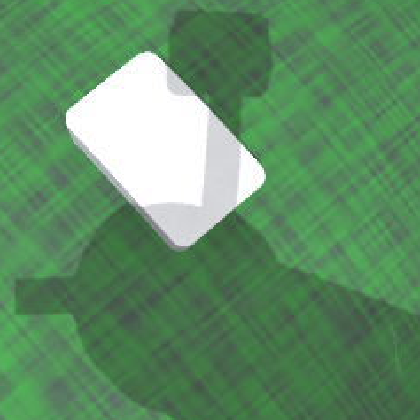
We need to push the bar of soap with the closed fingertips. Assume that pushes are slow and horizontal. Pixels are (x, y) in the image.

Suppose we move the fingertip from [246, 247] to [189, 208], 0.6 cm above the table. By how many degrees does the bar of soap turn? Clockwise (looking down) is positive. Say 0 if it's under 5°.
11
